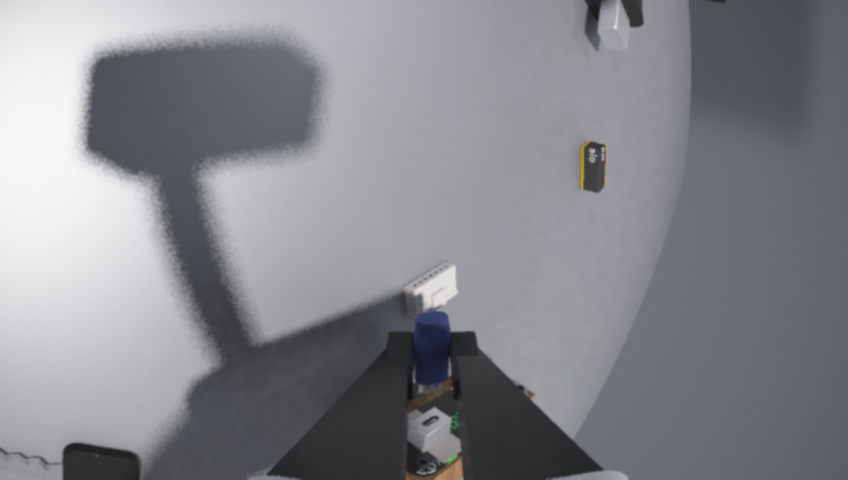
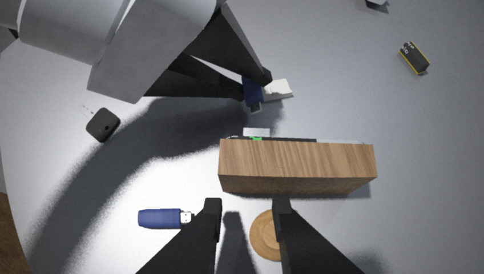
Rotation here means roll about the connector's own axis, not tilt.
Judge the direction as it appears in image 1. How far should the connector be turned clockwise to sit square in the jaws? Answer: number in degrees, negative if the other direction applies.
15.9
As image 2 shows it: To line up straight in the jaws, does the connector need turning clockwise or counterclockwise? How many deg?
counterclockwise, 15.9 degrees
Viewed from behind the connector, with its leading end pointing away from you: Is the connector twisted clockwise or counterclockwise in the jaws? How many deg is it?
counterclockwise, 15.9 degrees
